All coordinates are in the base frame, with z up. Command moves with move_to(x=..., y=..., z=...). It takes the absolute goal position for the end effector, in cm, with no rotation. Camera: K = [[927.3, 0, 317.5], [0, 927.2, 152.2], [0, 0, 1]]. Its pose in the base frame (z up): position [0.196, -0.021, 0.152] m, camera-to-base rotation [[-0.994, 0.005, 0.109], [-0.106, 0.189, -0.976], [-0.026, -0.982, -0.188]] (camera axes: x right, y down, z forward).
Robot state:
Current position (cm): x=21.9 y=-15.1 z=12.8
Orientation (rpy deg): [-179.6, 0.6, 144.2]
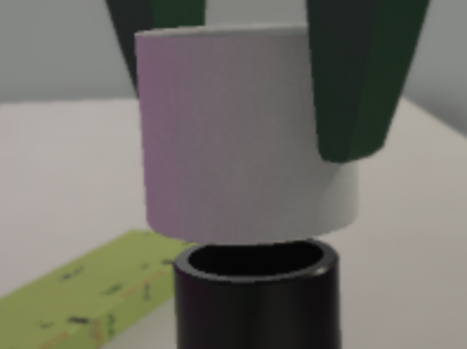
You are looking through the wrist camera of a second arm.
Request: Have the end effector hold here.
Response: move_to(x=21.9, y=-15.1, z=12.8)

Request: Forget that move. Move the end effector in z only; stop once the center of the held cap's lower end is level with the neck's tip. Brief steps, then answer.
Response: Now at x=21.9 y=-15.1 z=12.8
Move by x=0.0 y=0.0 z=-0.8
x: 21.9 + 0.0 = 21.9
y: -15.1 + 0.0 = -15.1
z: 12.8 - 0.8 = 12.0
Answer: move_to(x=21.9, y=-15.1, z=12.0)
